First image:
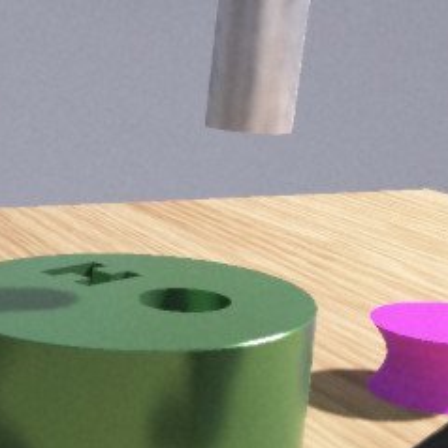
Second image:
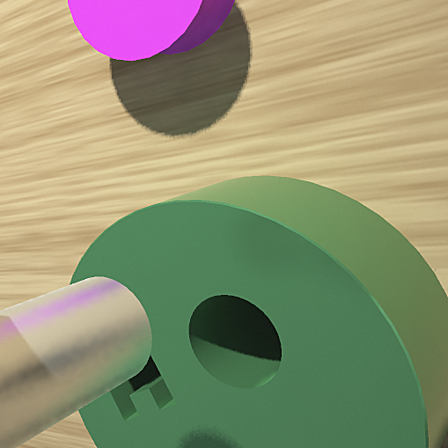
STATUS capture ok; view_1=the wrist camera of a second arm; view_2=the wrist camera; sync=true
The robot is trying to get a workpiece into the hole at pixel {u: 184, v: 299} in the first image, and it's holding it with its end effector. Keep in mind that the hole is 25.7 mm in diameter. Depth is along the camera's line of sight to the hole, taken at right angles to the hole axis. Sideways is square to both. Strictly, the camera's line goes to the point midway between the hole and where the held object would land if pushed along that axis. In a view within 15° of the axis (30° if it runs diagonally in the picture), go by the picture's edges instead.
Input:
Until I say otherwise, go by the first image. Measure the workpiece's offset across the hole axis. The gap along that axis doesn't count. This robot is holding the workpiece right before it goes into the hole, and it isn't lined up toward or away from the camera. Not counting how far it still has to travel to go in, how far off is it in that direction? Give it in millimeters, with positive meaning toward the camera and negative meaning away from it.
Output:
-12.9 mm
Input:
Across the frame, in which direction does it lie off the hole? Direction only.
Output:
right
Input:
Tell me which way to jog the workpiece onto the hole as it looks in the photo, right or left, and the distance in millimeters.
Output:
Left, 13.8 millimeters
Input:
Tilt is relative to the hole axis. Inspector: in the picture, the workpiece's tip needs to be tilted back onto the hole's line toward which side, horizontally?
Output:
Right
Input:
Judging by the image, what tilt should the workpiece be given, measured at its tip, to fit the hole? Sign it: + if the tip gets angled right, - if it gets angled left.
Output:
3°
